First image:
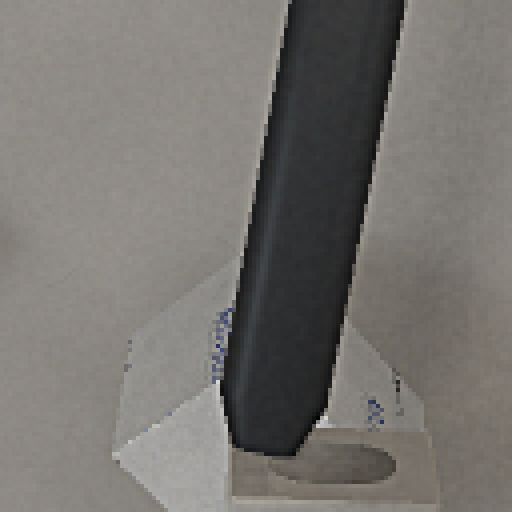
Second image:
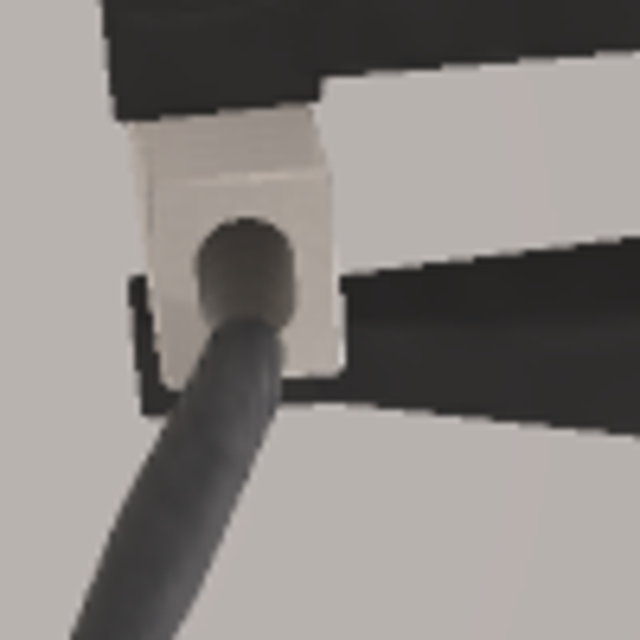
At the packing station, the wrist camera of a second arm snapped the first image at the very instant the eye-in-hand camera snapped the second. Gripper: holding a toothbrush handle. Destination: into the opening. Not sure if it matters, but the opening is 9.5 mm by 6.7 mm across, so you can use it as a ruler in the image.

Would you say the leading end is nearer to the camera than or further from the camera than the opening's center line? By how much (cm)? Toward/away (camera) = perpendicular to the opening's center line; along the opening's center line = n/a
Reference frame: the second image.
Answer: 0.51 cm further
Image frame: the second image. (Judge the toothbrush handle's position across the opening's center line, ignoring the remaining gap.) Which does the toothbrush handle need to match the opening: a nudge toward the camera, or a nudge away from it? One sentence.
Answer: It needs a nudge toward the camera.
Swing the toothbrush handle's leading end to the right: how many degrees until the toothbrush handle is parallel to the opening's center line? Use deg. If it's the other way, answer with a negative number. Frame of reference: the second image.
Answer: -11
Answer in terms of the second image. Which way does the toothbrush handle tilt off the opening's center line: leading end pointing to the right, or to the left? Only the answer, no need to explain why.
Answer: right
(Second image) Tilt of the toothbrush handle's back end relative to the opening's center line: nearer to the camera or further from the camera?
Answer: nearer
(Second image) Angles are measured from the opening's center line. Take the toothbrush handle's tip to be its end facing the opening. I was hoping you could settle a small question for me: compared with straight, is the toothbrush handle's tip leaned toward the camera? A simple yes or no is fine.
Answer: No
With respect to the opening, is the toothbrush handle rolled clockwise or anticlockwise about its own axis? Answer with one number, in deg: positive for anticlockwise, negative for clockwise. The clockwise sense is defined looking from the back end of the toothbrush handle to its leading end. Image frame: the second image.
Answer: -8
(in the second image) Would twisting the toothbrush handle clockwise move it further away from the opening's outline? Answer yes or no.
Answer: Yes
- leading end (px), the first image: [263, 449]
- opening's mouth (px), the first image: [332, 463]
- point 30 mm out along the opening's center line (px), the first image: [353, 66]
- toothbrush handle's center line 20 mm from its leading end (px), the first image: [313, 183]
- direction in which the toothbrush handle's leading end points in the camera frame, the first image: [-0.16, 0.96, 0.24]
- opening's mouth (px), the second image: [246, 281]
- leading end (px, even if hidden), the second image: [251, 354]
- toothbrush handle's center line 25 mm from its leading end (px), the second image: [197, 471]
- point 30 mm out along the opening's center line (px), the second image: [289, 479]
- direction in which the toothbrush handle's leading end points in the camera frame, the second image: [0.32, -0.28, 0.91]
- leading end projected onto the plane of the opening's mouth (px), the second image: [250, 349]
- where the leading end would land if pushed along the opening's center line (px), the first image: [262, 460]
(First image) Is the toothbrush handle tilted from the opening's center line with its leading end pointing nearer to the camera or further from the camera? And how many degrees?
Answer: 12° nearer
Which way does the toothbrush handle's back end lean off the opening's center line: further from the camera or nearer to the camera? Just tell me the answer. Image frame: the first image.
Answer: further
